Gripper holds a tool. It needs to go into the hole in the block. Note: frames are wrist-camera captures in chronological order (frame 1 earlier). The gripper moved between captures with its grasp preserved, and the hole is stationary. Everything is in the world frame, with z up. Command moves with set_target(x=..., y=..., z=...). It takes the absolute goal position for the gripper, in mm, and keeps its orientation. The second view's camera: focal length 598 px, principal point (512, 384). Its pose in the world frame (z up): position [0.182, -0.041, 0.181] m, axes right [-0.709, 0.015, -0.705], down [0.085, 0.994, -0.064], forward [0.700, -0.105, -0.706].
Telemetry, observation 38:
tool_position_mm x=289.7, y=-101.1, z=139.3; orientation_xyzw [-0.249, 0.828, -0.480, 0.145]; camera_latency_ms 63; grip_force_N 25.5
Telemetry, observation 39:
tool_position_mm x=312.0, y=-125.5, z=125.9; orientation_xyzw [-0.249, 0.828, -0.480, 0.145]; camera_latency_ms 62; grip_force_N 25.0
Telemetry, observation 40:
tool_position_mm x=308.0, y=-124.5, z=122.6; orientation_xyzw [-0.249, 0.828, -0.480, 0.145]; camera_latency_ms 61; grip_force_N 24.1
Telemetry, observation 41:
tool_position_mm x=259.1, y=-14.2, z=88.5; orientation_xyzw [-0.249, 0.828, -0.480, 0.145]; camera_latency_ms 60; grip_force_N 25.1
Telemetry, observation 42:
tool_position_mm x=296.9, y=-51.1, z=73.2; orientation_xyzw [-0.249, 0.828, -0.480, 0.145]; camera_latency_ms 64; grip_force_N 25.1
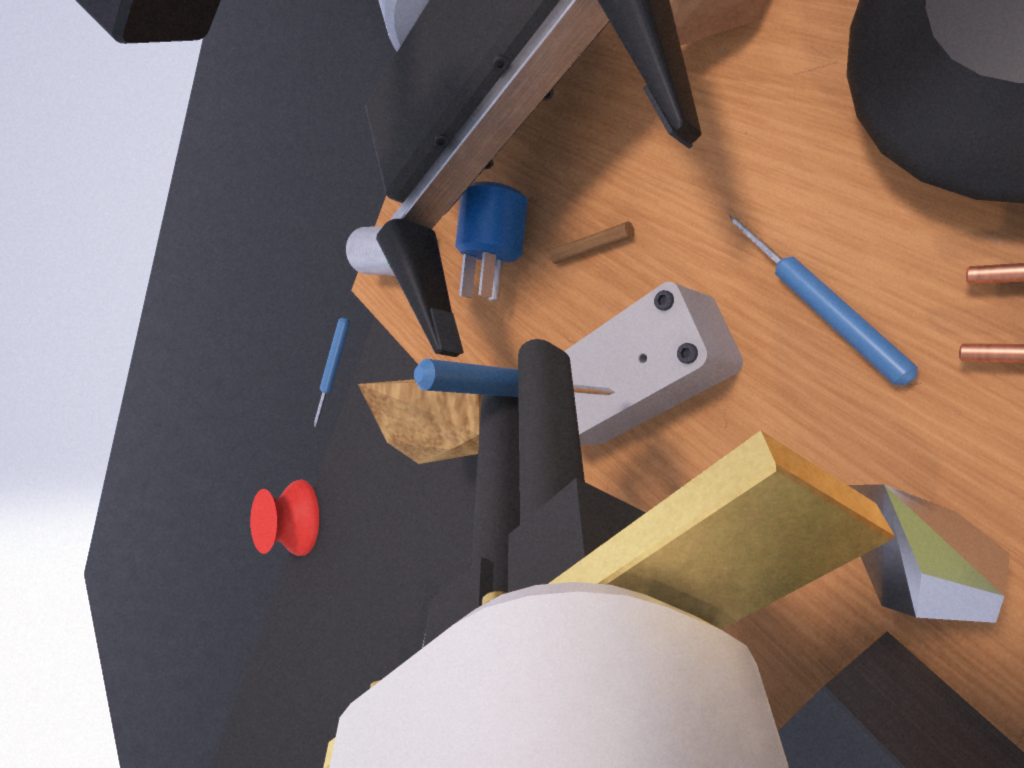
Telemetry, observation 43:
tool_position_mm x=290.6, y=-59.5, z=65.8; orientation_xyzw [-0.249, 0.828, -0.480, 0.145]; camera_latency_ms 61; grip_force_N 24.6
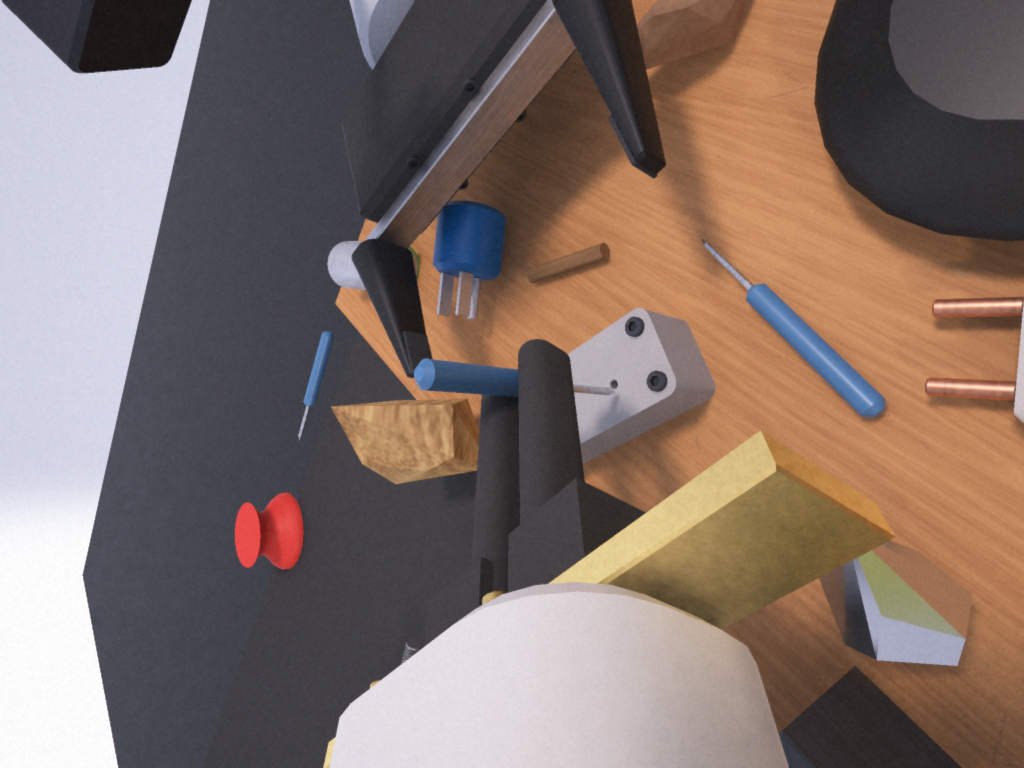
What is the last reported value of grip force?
24.6 N
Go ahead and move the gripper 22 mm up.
set_target(x=290.6, y=-59.5, z=87.8)
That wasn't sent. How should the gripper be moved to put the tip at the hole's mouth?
set_target(x=292.5, y=-62.2, z=63.5)
